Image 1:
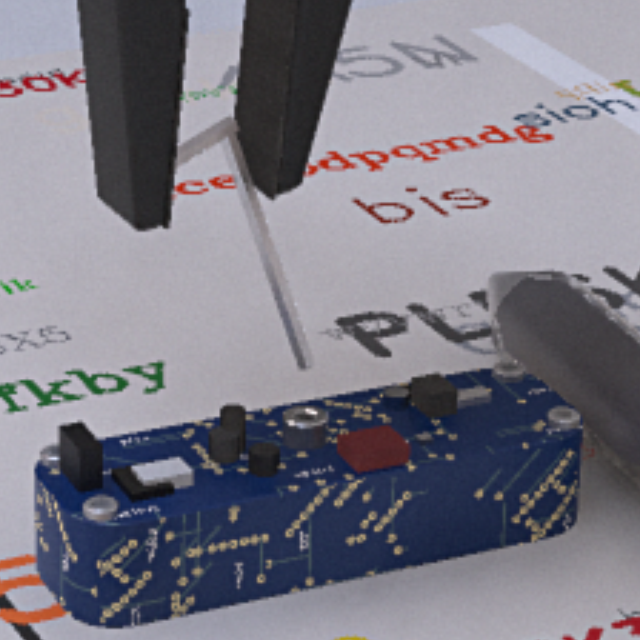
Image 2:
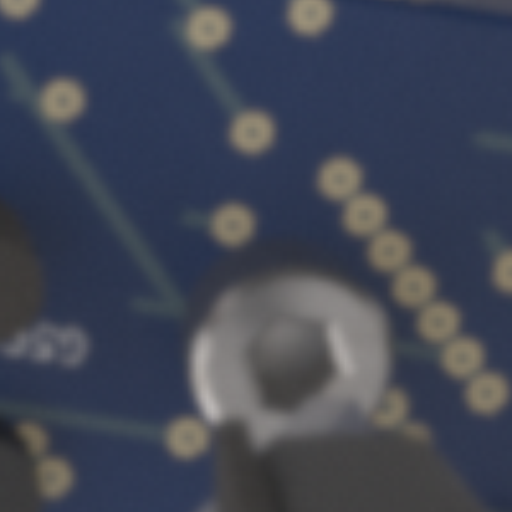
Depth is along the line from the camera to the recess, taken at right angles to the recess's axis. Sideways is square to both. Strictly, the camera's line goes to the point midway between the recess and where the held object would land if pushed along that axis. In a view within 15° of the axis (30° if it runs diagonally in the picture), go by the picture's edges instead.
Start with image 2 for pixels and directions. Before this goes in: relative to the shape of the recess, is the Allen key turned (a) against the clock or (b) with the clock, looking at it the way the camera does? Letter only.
a
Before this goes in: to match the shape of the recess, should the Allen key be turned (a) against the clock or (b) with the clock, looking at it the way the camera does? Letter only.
b
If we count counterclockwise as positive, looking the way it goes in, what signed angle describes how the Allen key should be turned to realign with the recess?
-11.7°
